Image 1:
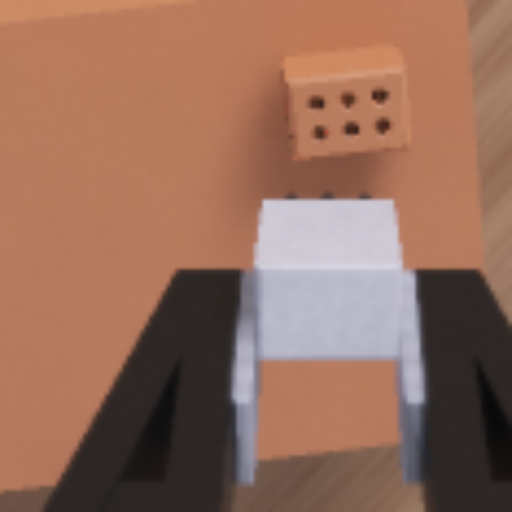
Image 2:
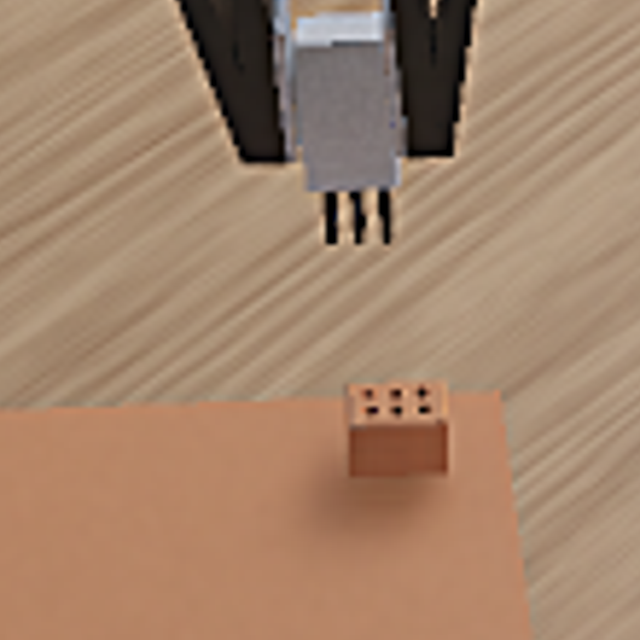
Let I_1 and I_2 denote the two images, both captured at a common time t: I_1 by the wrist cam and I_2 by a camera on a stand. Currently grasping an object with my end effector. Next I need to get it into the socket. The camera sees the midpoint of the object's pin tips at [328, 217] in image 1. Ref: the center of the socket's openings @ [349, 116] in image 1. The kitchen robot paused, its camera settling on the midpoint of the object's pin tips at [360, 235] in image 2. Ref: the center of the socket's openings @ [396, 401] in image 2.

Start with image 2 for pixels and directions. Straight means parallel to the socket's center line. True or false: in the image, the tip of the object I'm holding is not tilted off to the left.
True
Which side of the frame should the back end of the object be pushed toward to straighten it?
Right
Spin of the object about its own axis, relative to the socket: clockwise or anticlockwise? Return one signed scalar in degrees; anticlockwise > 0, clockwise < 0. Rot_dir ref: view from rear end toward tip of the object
-6
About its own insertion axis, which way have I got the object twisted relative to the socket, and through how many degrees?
Clockwise, through 6 degrees.
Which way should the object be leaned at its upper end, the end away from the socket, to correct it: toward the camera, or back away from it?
Toward the camera
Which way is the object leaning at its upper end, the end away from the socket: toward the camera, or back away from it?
Back away from it
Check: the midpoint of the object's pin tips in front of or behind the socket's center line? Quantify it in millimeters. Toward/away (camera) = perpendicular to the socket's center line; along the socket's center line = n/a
in front, 0.4 mm
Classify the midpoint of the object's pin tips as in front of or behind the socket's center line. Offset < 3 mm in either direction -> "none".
none
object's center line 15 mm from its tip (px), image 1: [328, 281]
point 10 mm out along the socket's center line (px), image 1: [361, 159]
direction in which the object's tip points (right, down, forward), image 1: [0.00, -0.32, 0.95]
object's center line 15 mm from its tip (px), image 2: [347, 92]
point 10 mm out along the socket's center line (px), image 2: [396, 318]
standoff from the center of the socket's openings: 20.1 mm
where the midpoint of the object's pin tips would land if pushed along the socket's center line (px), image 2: [362, 405]
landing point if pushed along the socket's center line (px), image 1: [308, 124]
